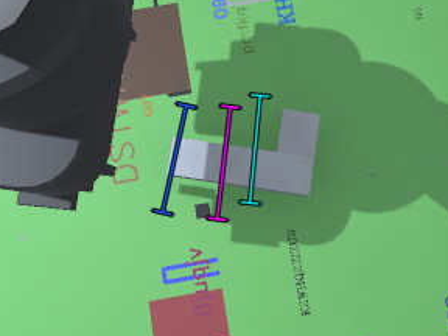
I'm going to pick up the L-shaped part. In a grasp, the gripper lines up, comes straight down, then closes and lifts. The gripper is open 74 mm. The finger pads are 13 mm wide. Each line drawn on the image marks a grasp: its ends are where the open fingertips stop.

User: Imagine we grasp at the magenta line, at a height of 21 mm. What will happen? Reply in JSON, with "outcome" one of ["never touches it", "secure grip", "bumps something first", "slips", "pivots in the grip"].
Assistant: {"outcome": "never touches it"}
